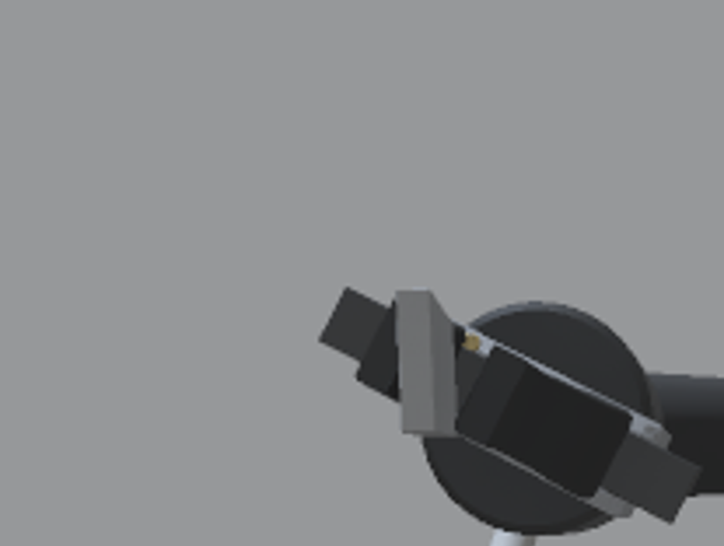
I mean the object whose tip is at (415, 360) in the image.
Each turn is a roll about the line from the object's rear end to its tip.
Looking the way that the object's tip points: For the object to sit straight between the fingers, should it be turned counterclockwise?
Yes
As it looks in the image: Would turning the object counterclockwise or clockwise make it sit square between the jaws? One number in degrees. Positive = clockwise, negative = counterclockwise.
30
